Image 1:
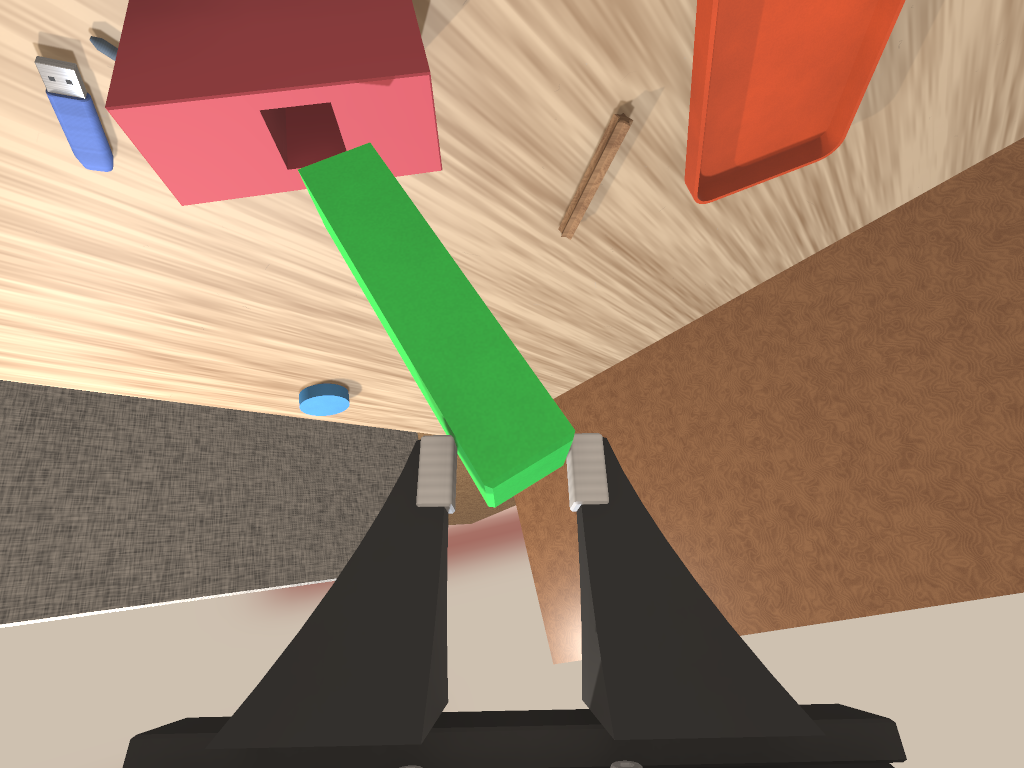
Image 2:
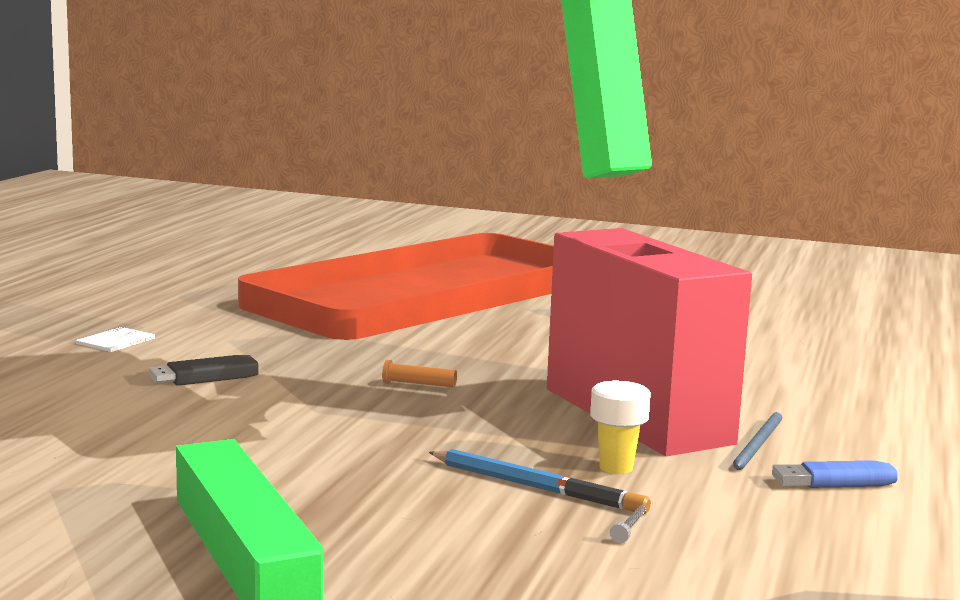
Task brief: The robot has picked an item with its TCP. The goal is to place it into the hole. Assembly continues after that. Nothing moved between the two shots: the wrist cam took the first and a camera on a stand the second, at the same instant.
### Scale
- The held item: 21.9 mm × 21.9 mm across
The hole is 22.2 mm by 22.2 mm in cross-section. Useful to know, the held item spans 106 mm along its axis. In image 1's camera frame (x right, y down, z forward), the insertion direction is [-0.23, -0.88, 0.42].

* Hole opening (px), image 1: (308, 137)
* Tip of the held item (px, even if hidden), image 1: (345, 184)
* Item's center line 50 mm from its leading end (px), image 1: (418, 299)
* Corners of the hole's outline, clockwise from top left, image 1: (259, 110), (330, 102), (350, 161), (287, 169)
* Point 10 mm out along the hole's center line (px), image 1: (309, 157)
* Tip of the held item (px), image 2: (617, 173)
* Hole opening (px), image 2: (639, 249)
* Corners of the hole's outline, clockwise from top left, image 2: (604, 246), (645, 242), (674, 253), (632, 256)
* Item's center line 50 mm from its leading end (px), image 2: (603, 61)
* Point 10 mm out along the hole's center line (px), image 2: (640, 227)
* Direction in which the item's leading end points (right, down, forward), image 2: [0.12, 0.99, -0.02]
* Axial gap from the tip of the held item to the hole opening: 32.1 mm
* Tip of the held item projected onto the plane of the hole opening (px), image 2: (613, 245)
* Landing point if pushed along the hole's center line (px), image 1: (337, 117)
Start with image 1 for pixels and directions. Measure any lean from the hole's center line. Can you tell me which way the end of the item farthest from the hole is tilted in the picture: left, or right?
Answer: Right
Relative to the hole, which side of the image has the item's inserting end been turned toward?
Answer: Left
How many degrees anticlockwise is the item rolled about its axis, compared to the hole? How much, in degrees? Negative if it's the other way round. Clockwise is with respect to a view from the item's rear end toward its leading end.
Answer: +1.3
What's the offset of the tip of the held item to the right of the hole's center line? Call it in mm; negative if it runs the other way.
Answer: +10.0
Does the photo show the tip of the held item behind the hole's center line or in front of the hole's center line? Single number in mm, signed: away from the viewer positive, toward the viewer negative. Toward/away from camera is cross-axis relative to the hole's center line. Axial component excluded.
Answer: -8.4
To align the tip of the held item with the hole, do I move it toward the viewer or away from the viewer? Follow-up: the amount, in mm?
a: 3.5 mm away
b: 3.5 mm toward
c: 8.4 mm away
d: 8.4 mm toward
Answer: c
